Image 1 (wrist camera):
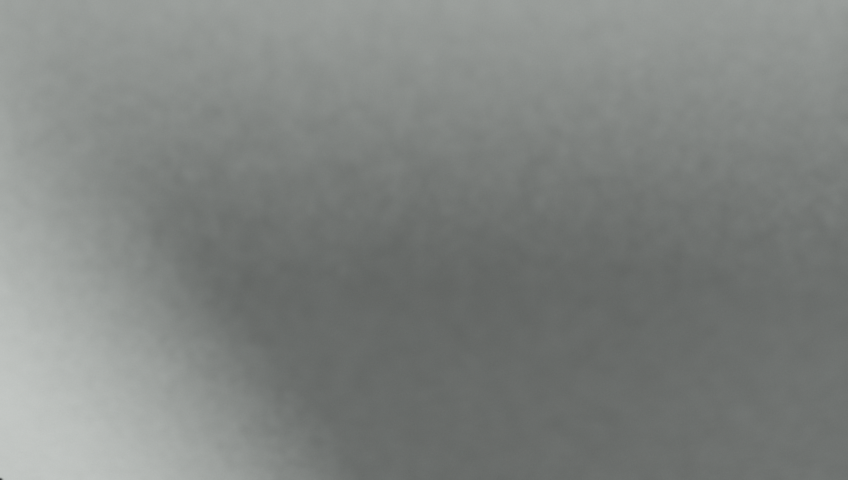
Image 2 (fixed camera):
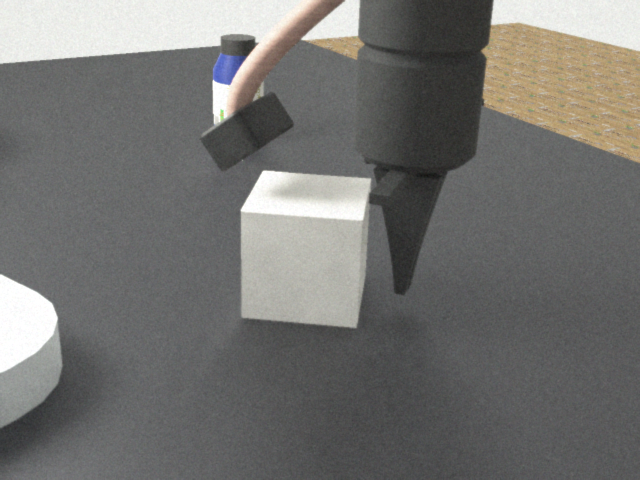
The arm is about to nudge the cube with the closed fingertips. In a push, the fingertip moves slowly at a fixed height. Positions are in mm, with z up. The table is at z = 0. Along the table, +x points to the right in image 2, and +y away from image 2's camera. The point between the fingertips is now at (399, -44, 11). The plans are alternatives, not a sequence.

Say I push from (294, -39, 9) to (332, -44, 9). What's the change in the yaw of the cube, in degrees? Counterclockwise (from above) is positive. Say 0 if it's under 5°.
7

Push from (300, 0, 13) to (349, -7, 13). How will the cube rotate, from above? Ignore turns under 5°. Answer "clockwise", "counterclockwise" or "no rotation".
clockwise

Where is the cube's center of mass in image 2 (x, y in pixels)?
(308, 246)
